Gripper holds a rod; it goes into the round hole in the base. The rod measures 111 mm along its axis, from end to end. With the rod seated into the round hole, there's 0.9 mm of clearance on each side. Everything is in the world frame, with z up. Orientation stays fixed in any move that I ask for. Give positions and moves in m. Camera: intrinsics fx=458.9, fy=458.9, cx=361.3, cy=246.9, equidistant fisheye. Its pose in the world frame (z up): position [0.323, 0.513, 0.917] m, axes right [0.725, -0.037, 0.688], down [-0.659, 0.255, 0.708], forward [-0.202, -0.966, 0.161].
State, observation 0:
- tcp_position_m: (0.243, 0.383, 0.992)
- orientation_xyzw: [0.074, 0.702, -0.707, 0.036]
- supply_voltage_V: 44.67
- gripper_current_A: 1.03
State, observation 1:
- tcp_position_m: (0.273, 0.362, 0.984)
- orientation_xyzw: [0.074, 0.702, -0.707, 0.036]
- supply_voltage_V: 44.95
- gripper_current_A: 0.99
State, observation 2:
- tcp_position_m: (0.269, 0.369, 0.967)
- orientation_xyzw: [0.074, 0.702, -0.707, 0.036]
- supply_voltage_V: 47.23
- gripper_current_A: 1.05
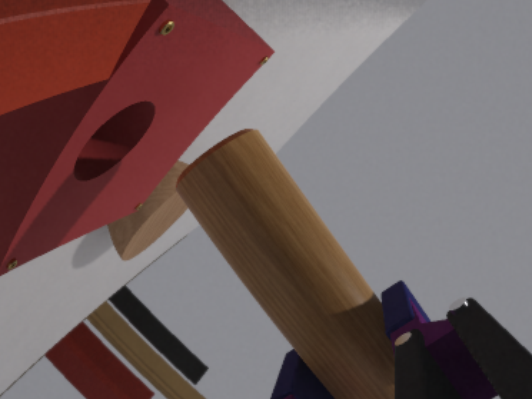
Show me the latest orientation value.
[0.074, 0.702, -0.707, 0.036]
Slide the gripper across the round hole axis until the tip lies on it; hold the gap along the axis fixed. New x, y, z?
(0.252, 0.379, 0.967)
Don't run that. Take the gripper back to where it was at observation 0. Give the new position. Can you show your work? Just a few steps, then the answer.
Now at (0.269, 0.369, 0.967)
Move by (-0.026, 0.014, 0.025)
x: 0.269 - 0.026 = 0.243
y: 0.369 + 0.014 = 0.383
z: 0.967 + 0.025 = 0.992
Final answer: (0.243, 0.383, 0.992)
